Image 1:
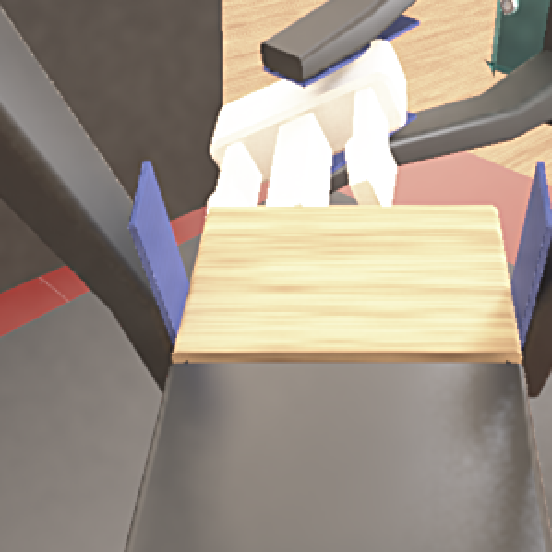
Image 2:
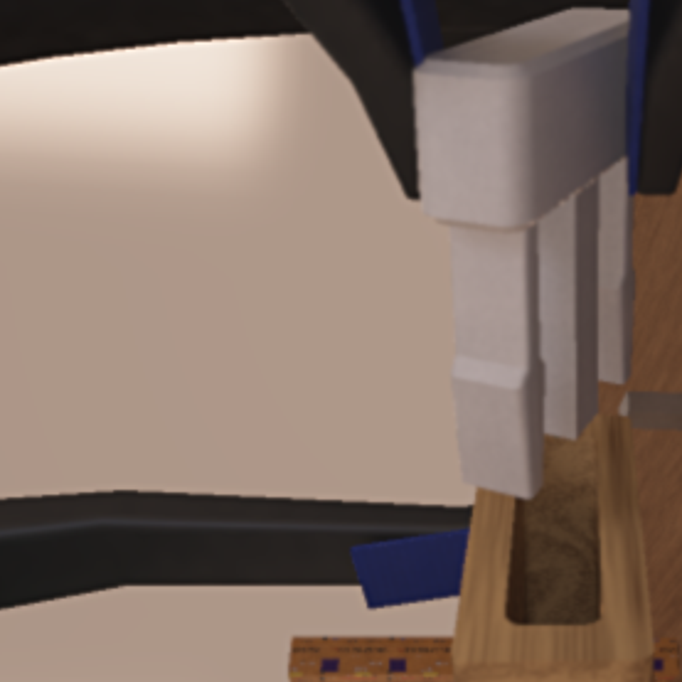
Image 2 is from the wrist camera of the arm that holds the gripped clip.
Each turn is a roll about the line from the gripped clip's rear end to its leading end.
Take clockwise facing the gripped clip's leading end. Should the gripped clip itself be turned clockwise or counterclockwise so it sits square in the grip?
Clockwise
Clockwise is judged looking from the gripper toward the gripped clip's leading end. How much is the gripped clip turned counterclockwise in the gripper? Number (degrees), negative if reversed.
-23.2
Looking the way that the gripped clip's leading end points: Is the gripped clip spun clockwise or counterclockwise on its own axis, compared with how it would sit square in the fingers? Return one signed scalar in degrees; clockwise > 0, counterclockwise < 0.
23.2
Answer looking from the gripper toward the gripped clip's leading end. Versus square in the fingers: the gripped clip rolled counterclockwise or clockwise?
Clockwise
